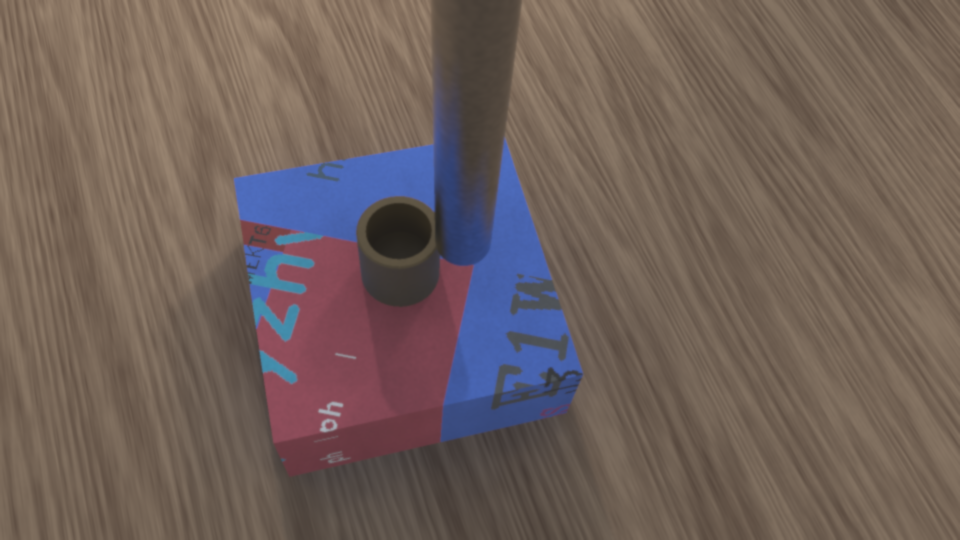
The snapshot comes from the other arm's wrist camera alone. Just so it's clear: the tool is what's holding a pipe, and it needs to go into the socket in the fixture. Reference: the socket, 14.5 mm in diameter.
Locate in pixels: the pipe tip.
[463, 240]
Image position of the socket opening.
[398, 230]
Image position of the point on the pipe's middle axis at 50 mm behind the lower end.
[470, 113]
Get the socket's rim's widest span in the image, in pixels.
66 px
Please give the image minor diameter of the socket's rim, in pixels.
56 px
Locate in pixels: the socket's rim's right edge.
[431, 231]
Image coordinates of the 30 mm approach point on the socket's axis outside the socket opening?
[395, 148]
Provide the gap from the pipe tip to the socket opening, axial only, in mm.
3.8 mm
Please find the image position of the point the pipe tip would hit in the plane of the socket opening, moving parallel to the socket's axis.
[462, 249]
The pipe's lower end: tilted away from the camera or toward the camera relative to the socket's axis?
Away
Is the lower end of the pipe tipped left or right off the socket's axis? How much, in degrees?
Right, 1°
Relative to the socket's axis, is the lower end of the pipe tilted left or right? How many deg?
Right, 1°
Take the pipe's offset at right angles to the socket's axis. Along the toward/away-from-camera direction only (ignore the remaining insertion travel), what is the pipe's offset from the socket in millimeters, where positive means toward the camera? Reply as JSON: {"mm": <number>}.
{"mm": 4.3}
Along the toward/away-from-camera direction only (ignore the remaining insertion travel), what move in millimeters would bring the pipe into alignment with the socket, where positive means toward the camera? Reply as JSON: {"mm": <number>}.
{"mm": -4.3}
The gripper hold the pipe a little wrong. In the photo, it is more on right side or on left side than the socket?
Right side
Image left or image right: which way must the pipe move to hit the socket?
Image left
